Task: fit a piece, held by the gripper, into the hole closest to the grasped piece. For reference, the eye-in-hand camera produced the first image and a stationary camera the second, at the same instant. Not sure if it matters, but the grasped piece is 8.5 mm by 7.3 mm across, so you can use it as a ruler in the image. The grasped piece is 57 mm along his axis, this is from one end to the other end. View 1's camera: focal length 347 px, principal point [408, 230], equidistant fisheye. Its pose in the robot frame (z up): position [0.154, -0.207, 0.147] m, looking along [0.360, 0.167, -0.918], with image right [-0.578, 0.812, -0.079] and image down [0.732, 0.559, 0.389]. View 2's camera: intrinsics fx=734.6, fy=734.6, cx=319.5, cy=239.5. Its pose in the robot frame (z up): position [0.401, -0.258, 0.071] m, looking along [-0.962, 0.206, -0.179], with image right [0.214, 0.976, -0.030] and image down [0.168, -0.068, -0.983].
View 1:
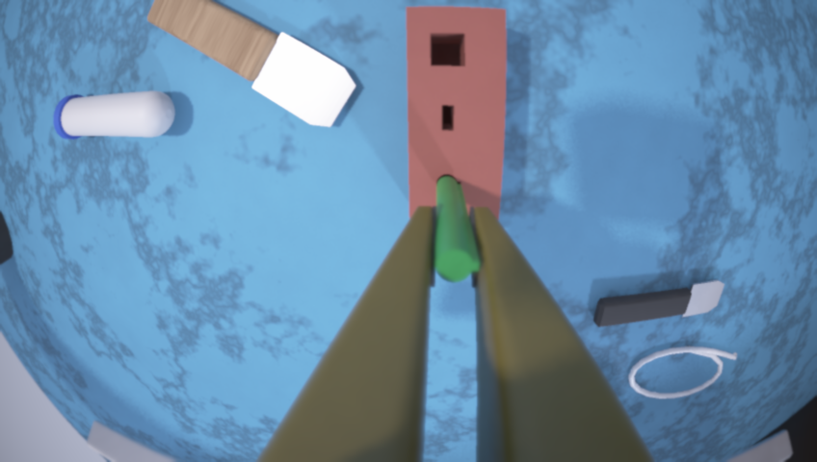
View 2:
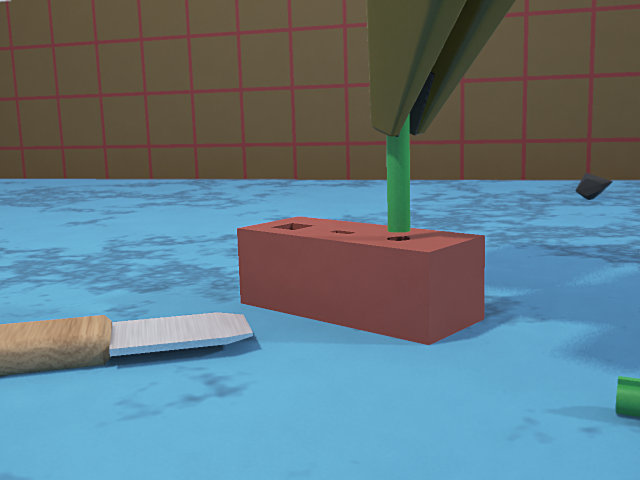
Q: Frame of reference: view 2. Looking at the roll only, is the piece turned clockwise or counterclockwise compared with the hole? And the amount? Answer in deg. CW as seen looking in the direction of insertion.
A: 0.0°

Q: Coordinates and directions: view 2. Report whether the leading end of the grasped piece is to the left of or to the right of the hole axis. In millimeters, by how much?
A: Right, 0.1 mm

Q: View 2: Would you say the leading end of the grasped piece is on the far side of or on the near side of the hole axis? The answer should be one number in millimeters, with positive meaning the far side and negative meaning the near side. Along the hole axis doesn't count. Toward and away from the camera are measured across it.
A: -0.1
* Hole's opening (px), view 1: [446, 184]
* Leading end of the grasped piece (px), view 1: [447, 186]
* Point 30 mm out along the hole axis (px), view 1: [449, 213]
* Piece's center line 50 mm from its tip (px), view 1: [453, 250]
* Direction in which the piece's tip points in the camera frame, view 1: [0.08, -0.39, 0.92]
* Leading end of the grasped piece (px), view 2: [399, 230]
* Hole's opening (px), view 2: [398, 238]
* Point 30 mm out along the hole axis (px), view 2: [397, 145]
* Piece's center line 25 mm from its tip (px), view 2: [398, 152]
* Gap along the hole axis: 2.6 mm
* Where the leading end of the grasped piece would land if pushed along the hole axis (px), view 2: [399, 238]
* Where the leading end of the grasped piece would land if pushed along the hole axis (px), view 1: [446, 184]
